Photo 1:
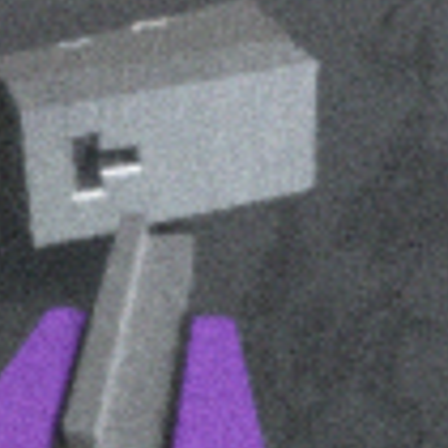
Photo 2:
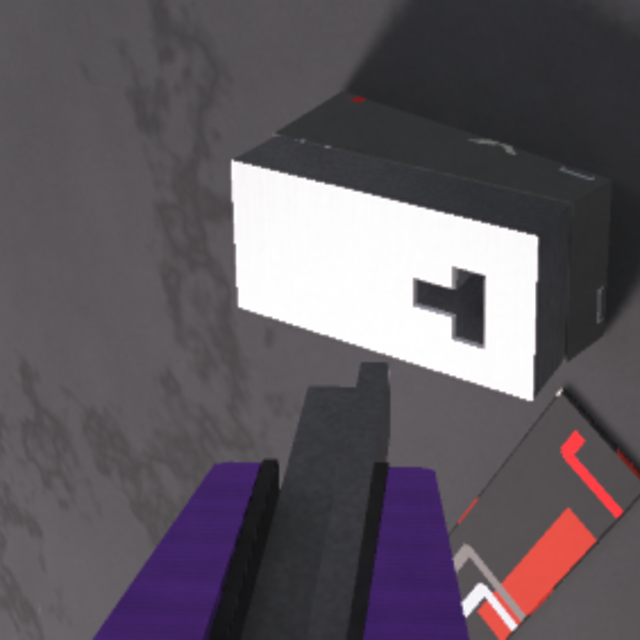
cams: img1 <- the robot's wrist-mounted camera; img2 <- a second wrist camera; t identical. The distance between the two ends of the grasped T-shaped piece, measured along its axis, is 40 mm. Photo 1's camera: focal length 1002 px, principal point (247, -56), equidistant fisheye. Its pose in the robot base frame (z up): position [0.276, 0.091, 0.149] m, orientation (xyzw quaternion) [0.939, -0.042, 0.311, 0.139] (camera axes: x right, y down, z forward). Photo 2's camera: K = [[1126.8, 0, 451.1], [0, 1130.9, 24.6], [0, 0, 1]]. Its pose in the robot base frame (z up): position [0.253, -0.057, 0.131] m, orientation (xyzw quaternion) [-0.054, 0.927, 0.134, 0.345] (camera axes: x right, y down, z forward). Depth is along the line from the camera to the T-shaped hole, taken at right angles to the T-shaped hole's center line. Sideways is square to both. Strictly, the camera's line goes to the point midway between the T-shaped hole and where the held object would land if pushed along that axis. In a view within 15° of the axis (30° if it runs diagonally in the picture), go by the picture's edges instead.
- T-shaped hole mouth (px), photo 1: (106, 162)
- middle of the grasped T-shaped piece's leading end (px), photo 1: (159, 241)
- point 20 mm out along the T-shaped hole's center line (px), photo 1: (151, 231)
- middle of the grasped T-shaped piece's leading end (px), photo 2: (349, 395)
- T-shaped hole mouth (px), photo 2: (448, 302)
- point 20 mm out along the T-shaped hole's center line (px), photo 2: (364, 383)
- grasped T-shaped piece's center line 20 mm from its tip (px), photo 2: (323, 524)
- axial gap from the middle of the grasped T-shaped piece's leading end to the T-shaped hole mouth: 22.8 mm
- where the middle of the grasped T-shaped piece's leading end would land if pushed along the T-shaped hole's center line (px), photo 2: (447, 301)
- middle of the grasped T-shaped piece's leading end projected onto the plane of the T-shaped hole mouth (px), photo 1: (107, 162)
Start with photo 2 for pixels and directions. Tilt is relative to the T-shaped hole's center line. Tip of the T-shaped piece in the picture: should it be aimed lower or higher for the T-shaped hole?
lower
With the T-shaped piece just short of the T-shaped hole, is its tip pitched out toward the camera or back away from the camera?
Back away from the camera
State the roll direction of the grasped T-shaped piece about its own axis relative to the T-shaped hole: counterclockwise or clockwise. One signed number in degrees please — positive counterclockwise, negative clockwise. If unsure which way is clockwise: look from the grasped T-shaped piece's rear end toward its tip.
0
